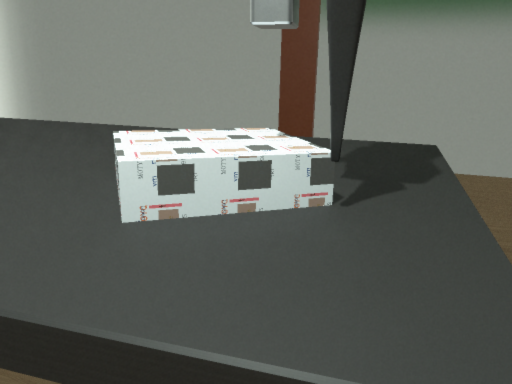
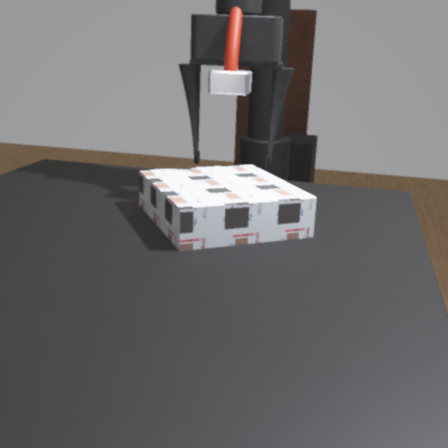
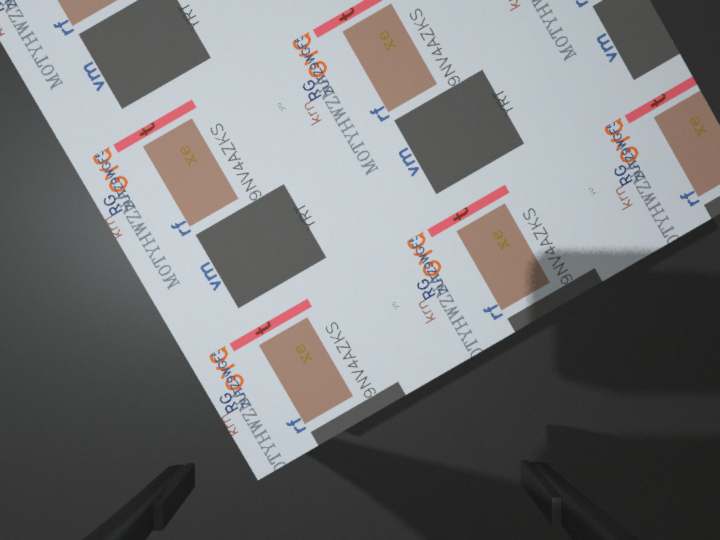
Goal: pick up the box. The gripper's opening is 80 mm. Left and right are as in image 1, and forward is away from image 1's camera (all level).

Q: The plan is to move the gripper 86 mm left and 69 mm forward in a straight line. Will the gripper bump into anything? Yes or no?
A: Yes
